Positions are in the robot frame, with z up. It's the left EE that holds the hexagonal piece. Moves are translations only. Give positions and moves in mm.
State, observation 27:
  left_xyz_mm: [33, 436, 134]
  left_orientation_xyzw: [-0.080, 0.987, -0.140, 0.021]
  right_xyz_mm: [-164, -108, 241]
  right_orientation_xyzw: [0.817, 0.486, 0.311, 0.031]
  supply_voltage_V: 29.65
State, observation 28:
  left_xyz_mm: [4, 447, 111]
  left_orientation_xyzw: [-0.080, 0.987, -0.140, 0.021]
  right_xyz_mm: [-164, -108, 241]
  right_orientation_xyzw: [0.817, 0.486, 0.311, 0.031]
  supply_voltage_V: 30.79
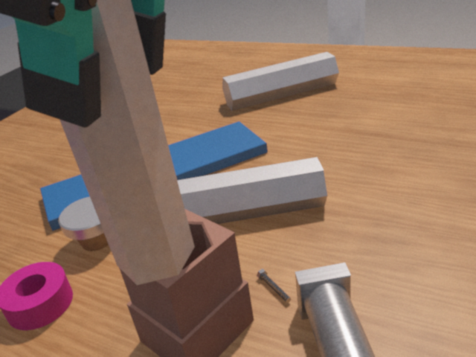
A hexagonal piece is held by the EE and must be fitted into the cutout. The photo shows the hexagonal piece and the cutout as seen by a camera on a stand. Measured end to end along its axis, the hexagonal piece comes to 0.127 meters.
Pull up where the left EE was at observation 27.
[33, 436, 134]

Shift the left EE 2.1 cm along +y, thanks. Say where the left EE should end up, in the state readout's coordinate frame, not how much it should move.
[4, 468, 111]

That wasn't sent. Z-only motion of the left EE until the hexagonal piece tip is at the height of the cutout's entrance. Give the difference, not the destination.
[0, 0, -5]
